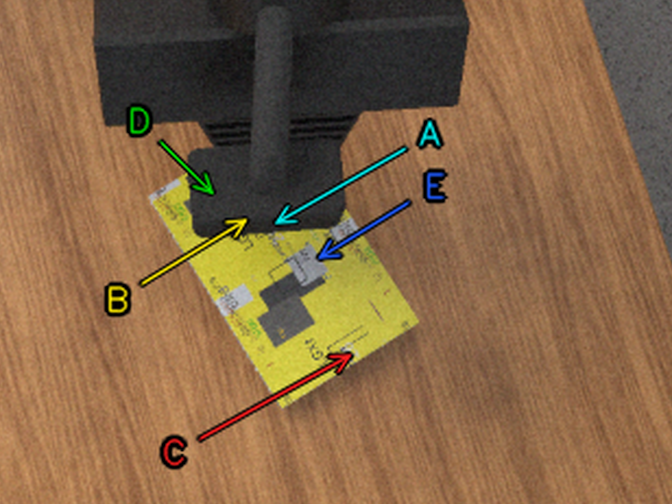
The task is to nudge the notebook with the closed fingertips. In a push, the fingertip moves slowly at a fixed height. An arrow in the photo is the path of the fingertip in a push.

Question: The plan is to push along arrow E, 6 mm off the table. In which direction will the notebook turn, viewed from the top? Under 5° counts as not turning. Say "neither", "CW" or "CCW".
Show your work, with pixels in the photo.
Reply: The push goes from [408, 202] to [320, 257].
In the photo, it goes mostly left.
The center of mass is at [282, 260].
The push's line passes below the center of mass.
Pushing left, below the center of mass, turns it clockwise.
Answer: CW
